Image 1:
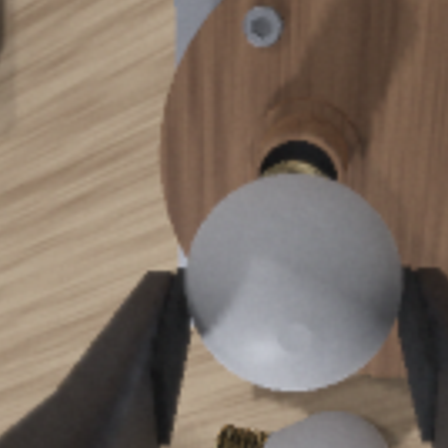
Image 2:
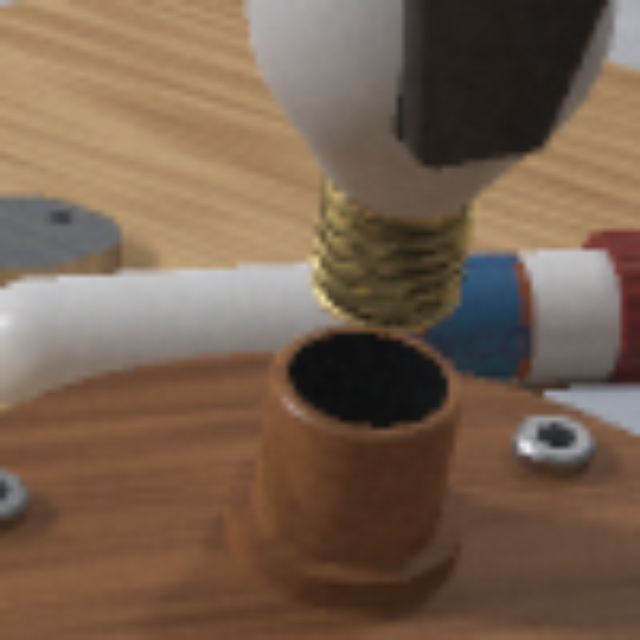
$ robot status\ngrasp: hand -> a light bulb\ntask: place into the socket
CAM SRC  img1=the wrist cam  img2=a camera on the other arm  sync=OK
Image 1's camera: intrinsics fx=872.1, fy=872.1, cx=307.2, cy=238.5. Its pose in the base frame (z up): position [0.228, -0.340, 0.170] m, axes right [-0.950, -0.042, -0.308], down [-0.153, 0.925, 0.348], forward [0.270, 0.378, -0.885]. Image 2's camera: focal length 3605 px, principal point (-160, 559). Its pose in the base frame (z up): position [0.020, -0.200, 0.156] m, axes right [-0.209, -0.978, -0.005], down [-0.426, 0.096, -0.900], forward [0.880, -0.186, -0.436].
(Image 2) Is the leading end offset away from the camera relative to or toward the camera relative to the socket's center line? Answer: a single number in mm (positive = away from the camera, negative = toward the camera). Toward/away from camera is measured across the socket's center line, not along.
0.0

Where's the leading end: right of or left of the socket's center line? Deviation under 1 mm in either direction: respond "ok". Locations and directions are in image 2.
ok

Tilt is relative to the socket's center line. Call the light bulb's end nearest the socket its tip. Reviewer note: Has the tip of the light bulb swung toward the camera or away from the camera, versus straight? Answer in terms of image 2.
The tip has swung 6° away from the camera.

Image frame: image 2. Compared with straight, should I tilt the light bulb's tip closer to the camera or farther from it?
Closer to the camera.
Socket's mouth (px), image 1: (298, 178)
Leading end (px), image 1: (293, 196)
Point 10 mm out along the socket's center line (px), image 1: (292, 199)
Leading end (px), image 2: (384, 288)
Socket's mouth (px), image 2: (368, 379)
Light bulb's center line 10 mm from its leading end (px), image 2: (400, 188)
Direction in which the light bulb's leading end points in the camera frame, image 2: [-0.02, 0.70, 0.71]
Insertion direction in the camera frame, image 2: [-0.04, 0.77, 0.63]
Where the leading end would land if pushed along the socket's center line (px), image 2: (369, 378)
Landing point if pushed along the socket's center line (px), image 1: (298, 178)
